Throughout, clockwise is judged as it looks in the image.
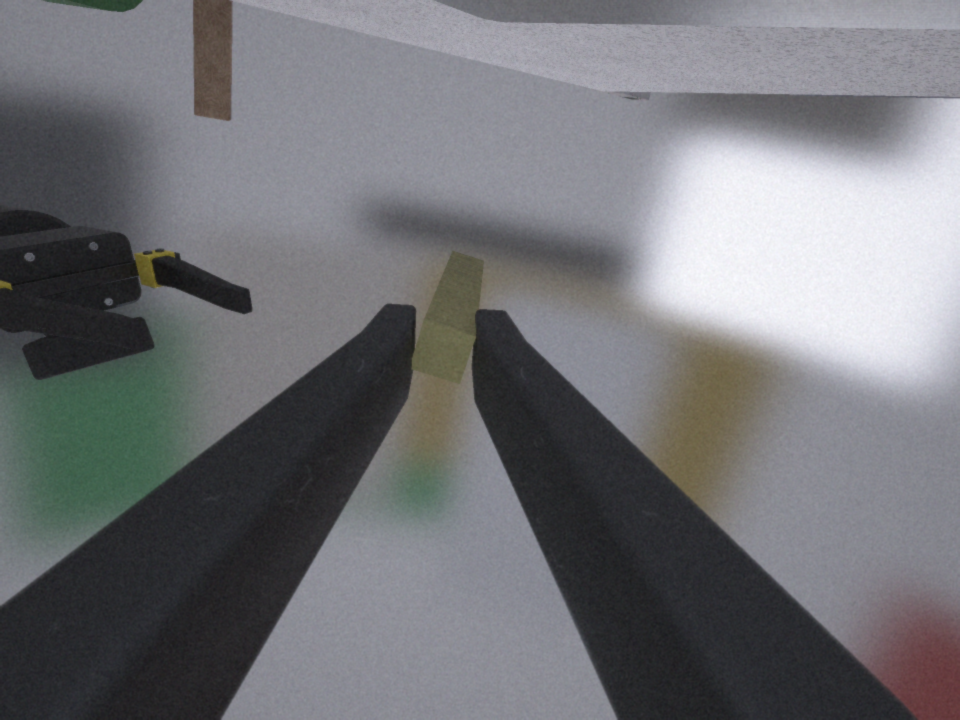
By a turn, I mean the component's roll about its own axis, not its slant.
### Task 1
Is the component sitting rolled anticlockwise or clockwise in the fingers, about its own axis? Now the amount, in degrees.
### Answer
14° clockwise
